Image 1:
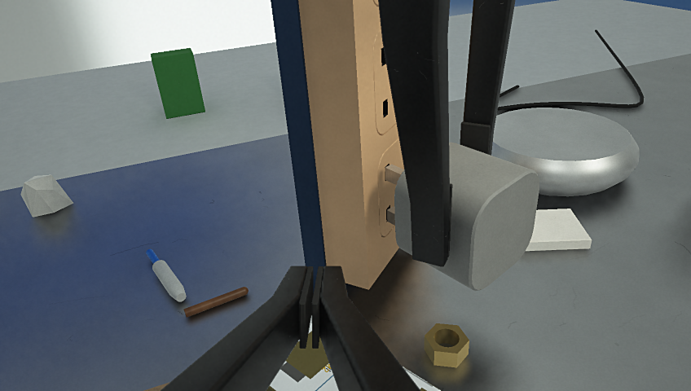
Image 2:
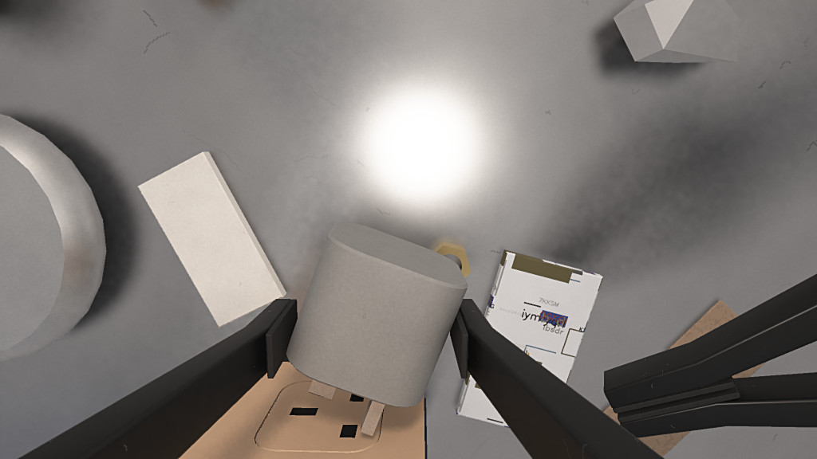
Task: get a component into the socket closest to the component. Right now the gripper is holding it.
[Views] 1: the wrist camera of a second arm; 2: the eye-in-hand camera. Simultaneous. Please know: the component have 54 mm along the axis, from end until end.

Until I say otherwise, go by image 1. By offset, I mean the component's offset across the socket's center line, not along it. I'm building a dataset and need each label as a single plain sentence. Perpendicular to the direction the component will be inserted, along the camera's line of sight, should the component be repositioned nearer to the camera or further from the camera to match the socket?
It should be repositioned further from the camera.
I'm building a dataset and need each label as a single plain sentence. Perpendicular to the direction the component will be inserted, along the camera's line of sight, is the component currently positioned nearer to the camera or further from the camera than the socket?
It is positioned nearer to the camera.
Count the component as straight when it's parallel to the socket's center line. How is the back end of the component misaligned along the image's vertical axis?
Tilted down
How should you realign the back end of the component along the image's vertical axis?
Tilt it up
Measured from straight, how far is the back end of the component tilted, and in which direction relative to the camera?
17.3°, toward the camera
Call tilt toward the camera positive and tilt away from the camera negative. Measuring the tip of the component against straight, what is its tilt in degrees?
-17.3°
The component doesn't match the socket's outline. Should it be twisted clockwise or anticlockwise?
clockwise
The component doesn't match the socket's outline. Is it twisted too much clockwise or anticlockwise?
anticlockwise
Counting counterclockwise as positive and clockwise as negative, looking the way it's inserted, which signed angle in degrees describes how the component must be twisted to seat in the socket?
-2.1°
